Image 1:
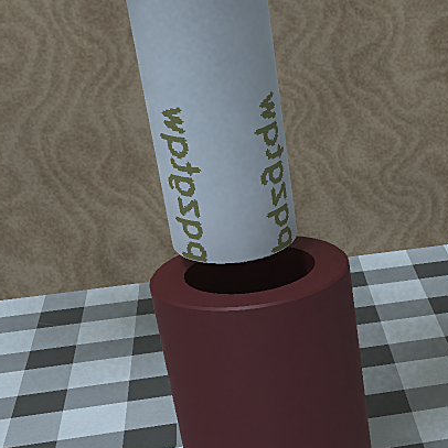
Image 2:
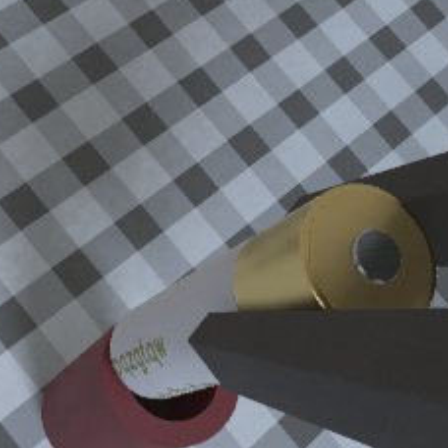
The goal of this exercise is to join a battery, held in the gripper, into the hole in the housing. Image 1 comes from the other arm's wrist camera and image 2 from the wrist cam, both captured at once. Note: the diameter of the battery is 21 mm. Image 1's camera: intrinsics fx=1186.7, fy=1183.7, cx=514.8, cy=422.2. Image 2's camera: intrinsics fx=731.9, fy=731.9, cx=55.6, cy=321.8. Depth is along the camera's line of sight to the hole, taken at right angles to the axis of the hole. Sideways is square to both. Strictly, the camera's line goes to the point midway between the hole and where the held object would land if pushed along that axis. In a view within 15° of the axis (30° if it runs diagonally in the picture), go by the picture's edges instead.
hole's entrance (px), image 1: (250, 268)
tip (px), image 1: (235, 239)
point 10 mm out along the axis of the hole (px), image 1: (240, 212)
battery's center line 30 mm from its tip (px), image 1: (208, 64)
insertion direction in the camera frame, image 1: [0.04, 0.87, 0.49]
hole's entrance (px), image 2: (172, 372)
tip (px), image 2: (154, 351)
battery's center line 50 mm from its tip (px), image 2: (284, 295)
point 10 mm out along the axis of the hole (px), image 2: (190, 363)
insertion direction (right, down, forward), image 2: [-0.22, 0.26, 0.94]
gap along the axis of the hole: 0.003 m
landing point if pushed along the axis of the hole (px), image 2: (149, 355)
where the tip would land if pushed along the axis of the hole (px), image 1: (238, 256)

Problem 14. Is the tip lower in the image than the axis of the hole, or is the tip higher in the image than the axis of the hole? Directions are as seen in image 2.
higher

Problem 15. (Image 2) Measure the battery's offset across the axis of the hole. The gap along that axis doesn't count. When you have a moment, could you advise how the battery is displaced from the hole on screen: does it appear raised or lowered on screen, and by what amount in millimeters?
Raised, 6 mm

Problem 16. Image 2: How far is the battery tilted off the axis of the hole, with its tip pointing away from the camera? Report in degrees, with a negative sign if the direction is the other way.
-1.2

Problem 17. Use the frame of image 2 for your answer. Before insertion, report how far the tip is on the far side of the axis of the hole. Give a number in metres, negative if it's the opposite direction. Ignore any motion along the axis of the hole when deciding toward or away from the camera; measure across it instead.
-0.003

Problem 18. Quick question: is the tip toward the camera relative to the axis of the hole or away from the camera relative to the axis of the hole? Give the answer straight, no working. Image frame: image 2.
toward

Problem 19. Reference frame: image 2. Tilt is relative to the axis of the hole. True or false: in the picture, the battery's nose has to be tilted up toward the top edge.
False

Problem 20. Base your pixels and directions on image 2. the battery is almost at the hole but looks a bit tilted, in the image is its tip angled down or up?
its tip is angled up.

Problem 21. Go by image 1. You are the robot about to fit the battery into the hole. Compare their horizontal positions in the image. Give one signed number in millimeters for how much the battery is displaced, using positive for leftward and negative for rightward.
+2 mm

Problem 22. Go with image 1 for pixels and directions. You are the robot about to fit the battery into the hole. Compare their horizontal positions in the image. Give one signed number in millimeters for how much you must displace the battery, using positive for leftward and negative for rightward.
-2 mm
